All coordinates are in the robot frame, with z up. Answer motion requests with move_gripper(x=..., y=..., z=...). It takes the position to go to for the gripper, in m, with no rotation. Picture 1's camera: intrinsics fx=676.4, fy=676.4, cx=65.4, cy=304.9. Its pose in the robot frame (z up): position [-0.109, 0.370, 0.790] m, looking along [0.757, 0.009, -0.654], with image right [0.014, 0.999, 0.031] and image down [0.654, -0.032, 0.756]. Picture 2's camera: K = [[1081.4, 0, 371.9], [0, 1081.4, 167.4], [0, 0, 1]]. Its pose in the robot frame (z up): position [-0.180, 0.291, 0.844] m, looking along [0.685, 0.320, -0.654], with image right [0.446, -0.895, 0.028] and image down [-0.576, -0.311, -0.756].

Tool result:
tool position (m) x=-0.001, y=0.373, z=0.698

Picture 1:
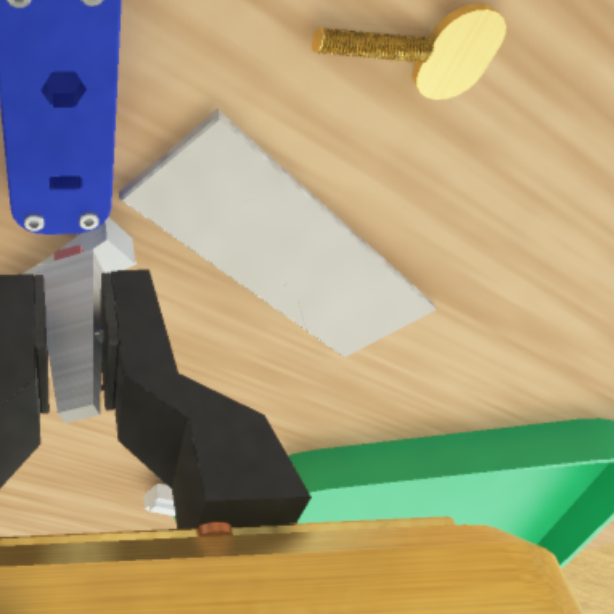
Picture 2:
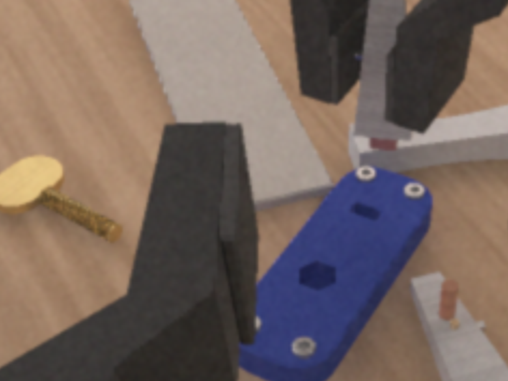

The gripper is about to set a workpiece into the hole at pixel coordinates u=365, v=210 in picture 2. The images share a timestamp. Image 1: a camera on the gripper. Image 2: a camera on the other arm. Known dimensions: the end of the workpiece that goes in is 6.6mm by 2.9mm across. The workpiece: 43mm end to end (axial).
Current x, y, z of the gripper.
x=-0.001, y=0.373, z=0.698
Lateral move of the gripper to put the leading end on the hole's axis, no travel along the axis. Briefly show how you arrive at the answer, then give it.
Now at x=-0.001, y=0.373, z=0.698
Move by x=-0.009, y=0.000, z=0.000
x: -0.001 - 0.009 = -0.010
y: 0.373 + 0.000 = 0.373
z: 0.698 + 0.000 = 0.698
Final answer: move_gripper(x=-0.010, y=0.373, z=0.698)
